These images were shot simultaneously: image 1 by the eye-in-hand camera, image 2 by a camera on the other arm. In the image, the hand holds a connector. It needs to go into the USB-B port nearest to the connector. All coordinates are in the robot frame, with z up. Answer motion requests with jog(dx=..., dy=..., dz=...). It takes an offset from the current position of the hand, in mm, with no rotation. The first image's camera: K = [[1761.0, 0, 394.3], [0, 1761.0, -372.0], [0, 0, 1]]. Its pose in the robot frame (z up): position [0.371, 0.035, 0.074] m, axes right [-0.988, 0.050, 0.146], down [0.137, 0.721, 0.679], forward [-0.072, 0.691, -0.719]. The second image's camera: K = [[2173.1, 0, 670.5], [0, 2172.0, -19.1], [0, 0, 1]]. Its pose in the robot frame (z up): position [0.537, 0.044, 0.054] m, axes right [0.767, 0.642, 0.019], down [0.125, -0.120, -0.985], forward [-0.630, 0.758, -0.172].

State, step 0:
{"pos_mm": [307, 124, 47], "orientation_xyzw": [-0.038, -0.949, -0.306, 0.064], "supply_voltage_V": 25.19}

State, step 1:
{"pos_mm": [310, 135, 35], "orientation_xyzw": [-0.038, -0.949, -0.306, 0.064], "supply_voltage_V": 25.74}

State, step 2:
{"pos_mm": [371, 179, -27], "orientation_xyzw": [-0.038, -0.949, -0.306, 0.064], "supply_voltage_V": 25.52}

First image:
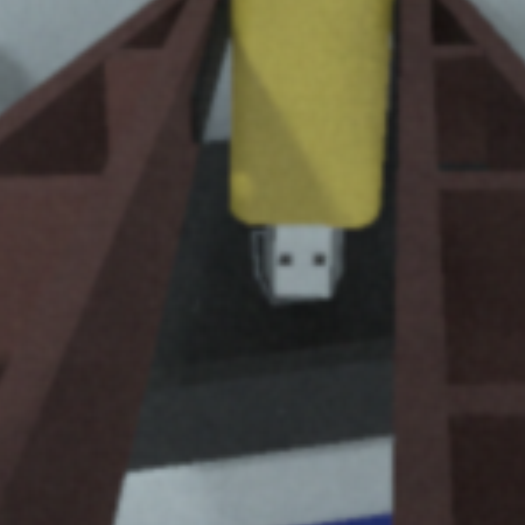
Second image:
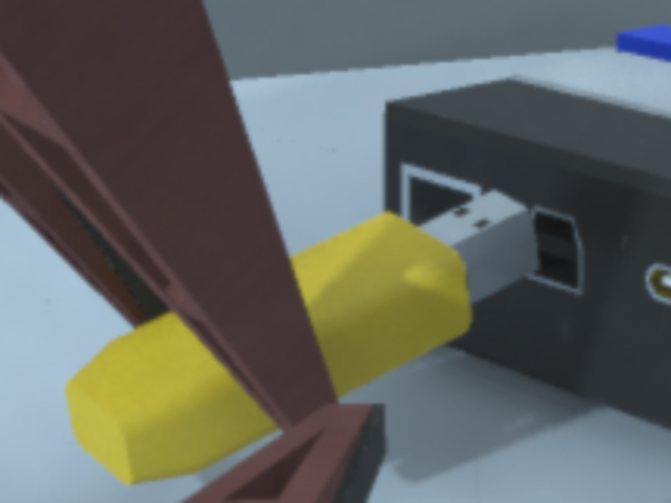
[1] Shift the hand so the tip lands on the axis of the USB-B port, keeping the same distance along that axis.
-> jog(dx=0, dy=0, dz=-4)

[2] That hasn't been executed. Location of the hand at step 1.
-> [310, 135, 35]

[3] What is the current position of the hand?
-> [371, 179, -27]
